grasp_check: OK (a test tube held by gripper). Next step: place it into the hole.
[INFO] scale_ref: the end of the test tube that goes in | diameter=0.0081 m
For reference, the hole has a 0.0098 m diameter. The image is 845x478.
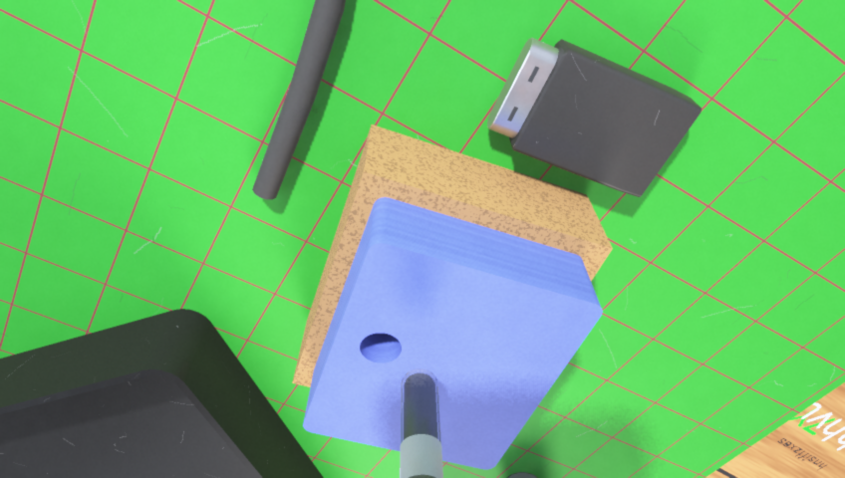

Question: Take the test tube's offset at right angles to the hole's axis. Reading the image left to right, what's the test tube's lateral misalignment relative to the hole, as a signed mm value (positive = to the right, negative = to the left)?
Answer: +9 mm
